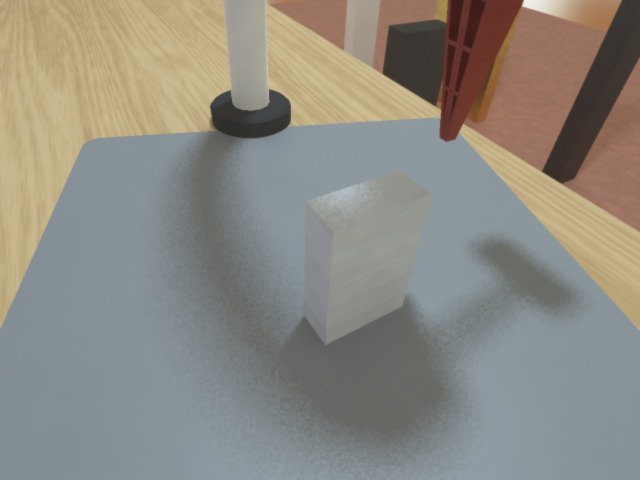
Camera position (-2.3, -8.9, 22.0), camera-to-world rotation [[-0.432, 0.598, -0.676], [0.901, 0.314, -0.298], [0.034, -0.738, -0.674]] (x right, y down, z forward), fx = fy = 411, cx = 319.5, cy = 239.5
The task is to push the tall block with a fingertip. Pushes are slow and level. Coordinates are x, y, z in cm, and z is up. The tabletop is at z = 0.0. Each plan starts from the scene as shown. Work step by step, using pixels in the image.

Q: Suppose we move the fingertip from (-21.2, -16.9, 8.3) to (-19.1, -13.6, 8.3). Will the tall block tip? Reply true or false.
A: Center of mass: (360, 261)
Path: (328, 176) to (367, 213)
The push is 8.3 cm up, and the edge of the base is 1.3 cm past the center of mass.
Tipping takes table friction over about 0.2, and most tables have more.
Answer: true

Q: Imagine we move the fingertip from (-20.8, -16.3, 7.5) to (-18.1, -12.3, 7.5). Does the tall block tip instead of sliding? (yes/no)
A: Center of mass: (360, 261)
Path: (333, 194) to (383, 243)
The push is 7.5 cm up, and the edge of the base is 1.3 cm past the center of mass.
Tipping takes table friction over about 0.2, and most tables have more.
Answer: yes
